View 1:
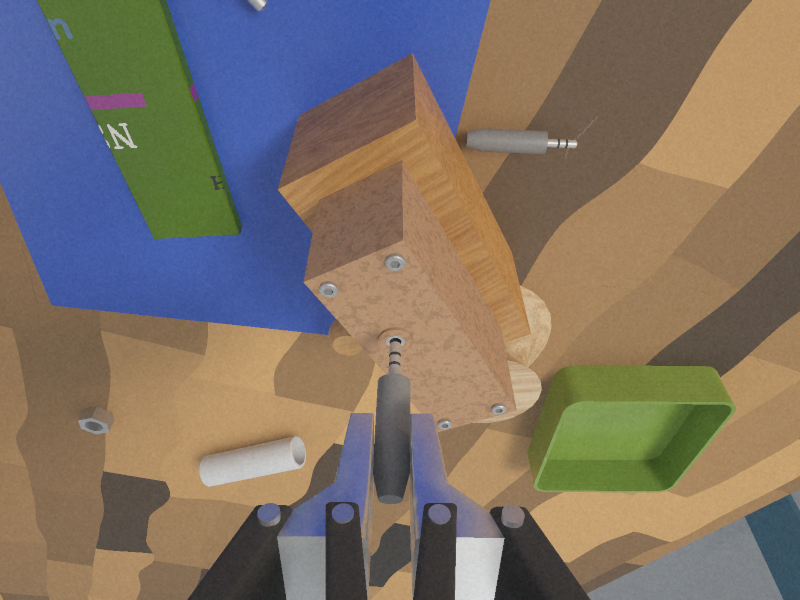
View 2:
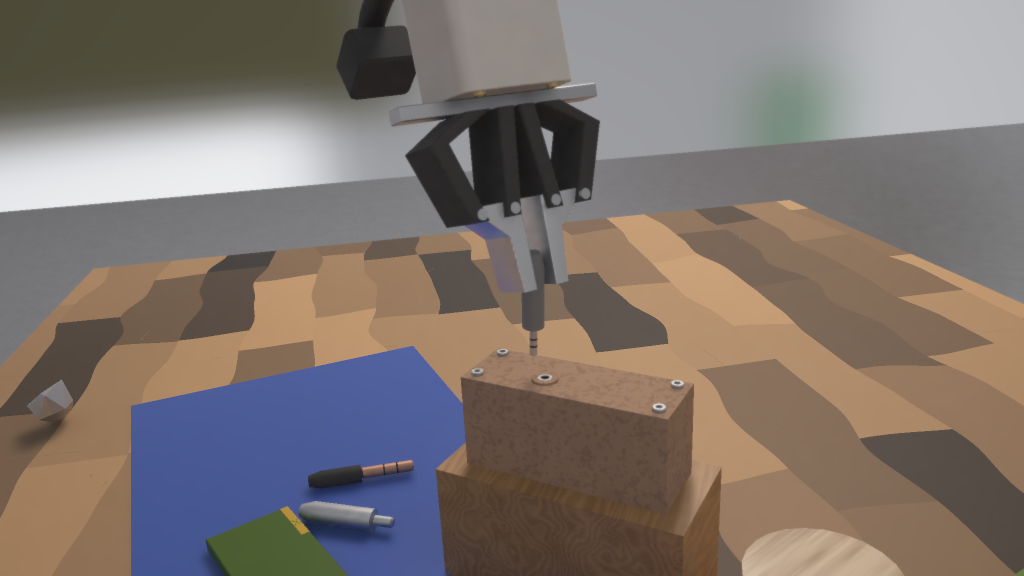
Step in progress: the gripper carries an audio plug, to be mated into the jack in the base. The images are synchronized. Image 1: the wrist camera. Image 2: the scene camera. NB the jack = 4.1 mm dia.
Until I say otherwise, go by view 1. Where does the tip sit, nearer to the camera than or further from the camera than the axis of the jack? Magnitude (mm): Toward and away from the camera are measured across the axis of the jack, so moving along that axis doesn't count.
8.2 mm nearer
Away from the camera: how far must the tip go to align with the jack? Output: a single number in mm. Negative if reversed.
+8.2
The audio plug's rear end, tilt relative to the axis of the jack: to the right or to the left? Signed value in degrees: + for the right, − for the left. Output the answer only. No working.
-1
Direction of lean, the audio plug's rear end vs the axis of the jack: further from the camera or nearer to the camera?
further
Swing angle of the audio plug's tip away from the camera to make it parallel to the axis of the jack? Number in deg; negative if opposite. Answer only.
+5
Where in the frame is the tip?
(395, 343)
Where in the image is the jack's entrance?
(395, 341)
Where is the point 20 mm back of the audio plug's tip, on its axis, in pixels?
(393, 400)
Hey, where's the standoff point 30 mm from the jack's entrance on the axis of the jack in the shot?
(395, 419)
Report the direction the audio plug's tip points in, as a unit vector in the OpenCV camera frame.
[0.02, -0.76, 0.65]
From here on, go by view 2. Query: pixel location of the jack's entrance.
(545, 377)
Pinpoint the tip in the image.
(533, 354)
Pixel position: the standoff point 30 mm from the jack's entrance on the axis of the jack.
(542, 312)
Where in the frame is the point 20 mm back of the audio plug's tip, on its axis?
(533, 313)
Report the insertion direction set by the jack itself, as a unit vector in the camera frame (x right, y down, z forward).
[0.05, 0.94, 0.34]
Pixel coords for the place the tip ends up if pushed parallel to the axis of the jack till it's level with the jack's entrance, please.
(534, 370)
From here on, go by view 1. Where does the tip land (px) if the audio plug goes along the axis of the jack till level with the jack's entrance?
(395, 325)
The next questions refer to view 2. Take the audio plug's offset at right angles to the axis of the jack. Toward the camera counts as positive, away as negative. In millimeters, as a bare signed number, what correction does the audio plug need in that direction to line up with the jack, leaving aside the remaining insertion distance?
6.8
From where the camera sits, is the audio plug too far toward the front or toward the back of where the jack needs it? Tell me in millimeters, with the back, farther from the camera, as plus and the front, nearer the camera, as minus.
+6.8 mm
